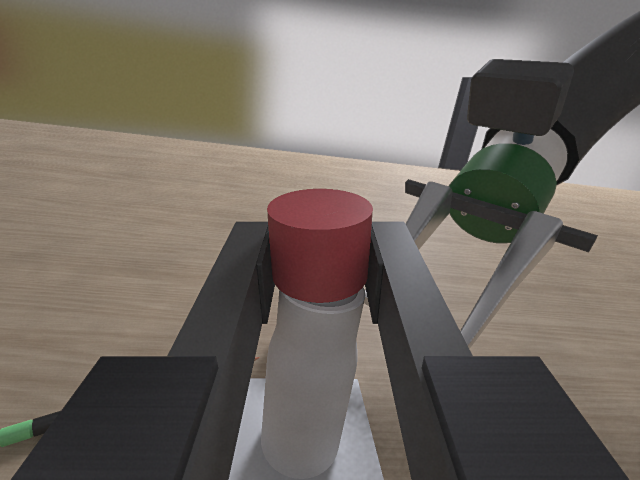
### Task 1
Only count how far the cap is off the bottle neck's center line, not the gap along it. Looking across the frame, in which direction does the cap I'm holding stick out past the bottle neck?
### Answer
To the left.

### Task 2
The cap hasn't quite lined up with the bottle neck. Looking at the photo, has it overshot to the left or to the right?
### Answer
It has overshot to the left.

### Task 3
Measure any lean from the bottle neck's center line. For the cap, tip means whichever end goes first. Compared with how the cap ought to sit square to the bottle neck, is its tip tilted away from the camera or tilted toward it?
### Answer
Away from the camera

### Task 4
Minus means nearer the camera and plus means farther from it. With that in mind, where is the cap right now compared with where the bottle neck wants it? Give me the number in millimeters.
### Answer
+4.1 mm

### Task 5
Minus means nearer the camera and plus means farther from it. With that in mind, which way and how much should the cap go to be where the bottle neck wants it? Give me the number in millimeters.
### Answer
-4.1 mm

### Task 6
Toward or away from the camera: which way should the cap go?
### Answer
Toward the camera

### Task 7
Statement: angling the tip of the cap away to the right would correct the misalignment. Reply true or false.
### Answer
false
